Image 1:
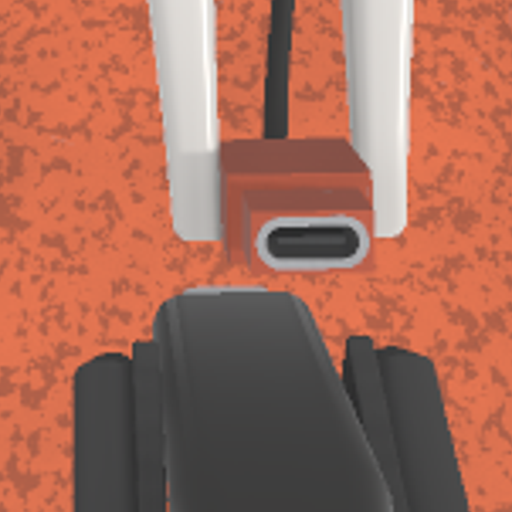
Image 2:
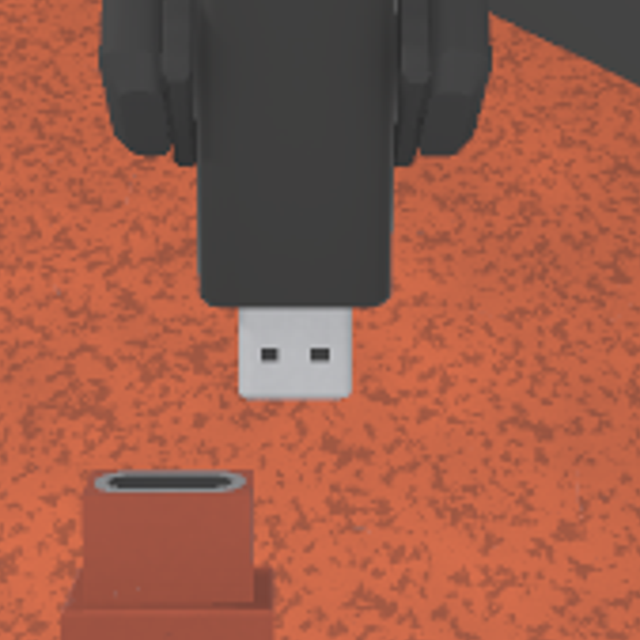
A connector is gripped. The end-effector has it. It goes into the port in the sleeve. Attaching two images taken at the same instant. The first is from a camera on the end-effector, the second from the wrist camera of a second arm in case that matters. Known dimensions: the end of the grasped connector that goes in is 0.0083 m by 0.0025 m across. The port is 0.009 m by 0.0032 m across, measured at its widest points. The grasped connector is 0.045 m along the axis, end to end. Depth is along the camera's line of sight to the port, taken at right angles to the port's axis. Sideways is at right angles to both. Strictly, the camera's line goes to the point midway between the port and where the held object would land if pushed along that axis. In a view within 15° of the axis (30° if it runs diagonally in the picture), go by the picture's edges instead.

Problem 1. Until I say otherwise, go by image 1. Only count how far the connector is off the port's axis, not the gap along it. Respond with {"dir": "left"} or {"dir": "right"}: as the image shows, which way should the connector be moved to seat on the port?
{"dir": "right"}
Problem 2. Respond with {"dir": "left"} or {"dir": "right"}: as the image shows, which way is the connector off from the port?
{"dir": "left"}
